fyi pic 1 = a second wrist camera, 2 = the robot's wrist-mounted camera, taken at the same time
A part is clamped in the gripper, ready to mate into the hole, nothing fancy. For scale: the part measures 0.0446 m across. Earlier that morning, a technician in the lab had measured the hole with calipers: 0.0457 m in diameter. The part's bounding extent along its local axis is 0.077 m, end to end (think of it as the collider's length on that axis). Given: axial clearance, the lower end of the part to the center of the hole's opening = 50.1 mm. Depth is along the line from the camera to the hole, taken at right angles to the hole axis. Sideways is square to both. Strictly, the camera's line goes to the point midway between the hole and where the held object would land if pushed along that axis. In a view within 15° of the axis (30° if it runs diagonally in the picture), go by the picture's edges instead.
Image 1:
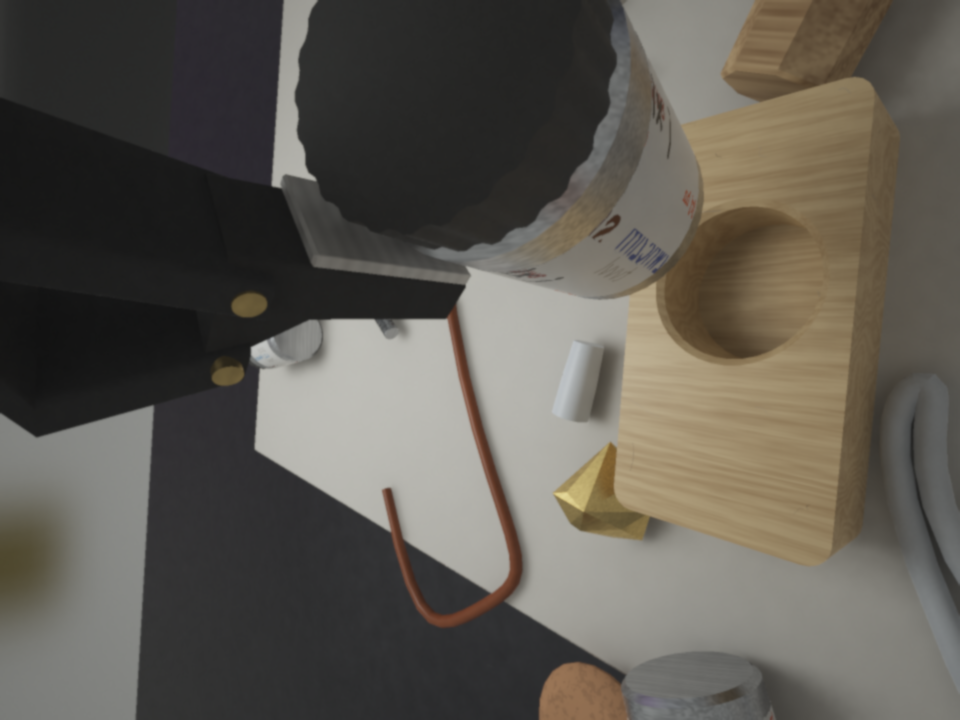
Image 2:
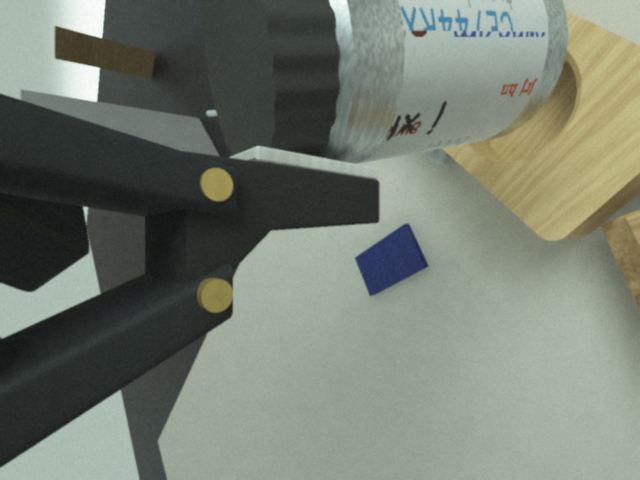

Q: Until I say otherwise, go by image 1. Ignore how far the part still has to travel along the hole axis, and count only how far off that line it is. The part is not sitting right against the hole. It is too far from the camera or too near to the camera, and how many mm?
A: Too far from the camera, by 14.3 mm.
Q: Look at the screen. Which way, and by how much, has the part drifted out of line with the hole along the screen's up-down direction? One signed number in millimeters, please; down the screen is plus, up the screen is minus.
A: -6.3 mm
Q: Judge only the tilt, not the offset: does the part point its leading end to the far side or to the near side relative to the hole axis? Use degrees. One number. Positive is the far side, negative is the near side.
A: 16.2
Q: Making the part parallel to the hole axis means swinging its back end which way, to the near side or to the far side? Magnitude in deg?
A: far side, 16.2 degrees
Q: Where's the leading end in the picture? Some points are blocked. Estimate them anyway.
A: [608, 210]
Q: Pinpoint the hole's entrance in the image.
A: [732, 282]
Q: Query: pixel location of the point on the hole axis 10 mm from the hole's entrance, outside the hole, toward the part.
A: [717, 277]
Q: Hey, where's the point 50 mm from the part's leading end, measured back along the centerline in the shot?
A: [516, 138]
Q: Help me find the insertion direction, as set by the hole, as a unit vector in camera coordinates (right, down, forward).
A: [0.74, 0.04, 0.67]
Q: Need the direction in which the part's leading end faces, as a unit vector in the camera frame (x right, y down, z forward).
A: [0.52, -0.01, 0.86]
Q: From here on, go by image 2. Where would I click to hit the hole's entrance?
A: [509, 104]
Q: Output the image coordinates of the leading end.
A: [491, 60]
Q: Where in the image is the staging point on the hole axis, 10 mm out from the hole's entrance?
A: [498, 100]
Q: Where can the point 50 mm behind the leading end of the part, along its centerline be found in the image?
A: [347, 66]
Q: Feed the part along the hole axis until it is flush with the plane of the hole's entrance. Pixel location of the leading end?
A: [552, 94]
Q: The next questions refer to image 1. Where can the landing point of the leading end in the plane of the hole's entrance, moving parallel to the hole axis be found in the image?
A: [700, 247]
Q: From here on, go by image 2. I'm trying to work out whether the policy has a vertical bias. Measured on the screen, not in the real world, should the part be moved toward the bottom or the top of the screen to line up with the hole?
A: Bottom
